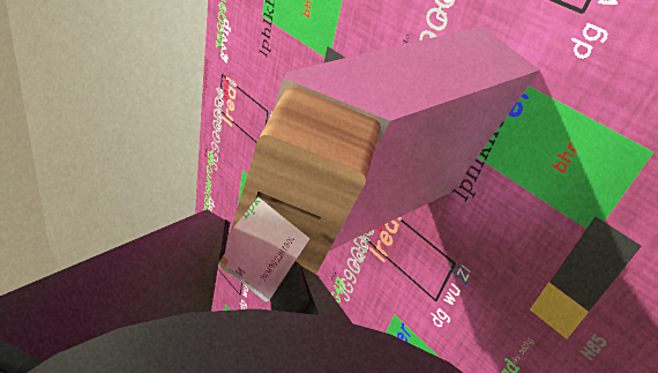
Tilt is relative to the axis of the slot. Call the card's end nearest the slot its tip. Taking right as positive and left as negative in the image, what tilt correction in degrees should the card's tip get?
-11°
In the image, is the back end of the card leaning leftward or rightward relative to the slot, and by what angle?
Leftward, 11°
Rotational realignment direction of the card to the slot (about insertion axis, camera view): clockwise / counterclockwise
counterclockwise
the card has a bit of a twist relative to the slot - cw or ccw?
cw
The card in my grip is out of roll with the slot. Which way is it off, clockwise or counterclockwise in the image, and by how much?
Clockwise, by 13°.
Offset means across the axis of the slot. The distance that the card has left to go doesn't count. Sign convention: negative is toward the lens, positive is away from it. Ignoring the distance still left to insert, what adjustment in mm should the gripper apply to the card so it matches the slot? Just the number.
1.3
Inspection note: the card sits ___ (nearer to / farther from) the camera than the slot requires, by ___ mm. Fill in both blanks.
Nearer to, 1.3 mm
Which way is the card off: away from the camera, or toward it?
toward
